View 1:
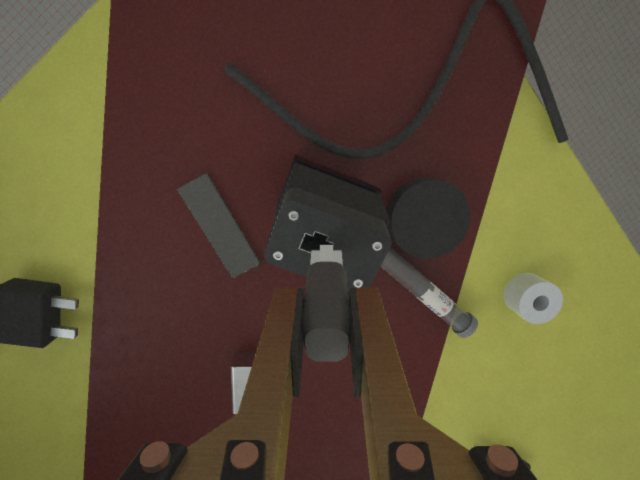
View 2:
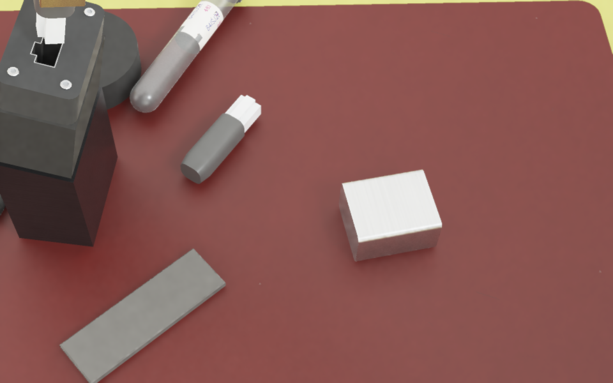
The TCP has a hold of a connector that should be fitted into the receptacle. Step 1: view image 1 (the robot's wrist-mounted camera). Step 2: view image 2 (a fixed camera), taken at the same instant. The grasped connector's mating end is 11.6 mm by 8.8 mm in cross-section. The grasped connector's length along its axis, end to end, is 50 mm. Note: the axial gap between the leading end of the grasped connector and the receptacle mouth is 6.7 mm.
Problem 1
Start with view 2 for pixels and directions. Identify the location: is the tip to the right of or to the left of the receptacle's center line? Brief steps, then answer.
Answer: Tip at (52, 31), receptacle at (48, 52)
Gap along the axis ≈ 6.7 mm
Pushed straight in, it lands at (52, 43)
Its miss has a component of 2.8 px right
Scale that way ≈ 2.82 px/mm
Offset = 2.8 / 2.82 = 1.0 mm
So: Right

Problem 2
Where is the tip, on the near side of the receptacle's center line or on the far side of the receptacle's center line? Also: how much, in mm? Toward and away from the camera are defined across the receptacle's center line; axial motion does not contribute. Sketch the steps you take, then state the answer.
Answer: View 2: tip at (52, 31), receptacle at (48, 52)
View 1: tip at (326, 257), receptacle at (316, 246)
Let g be the gap along the axis, d the offset away from view 2's camera, and s the offset to the right in view 2
s ≈ 1.0 mm
In view 2 it looks 7.5 mm out along the axis: 0.62 g + 0.79 d = 7.5
In view 1 it looks 4.1 mm across the axis (right is positive): 0.99 d - 0.1 s = 4.1
Solving: g = 6.7 mm, d = 4.2 mm
So: Far side, 4.2 mm

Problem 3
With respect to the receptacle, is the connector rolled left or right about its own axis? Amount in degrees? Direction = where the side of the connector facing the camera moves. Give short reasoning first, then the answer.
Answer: Across its tip, its midline runs from (40, 31) to (64, 30)
Matched to the receptacle, that would run from (40, 28) to (64, 34)
So it's rolled about 22° right
So: Right, 22°

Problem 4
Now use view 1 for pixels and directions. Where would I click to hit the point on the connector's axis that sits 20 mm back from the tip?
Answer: (326, 285)

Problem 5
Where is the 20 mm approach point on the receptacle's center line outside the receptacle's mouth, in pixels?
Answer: (315, 271)

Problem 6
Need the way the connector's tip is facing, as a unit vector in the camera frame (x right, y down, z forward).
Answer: [0.02, -0.43, 0.90]

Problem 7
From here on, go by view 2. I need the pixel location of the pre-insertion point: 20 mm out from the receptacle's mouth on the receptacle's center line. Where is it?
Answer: (50, 16)

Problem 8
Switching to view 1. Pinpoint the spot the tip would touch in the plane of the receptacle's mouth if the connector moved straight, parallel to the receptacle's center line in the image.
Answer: (326, 249)
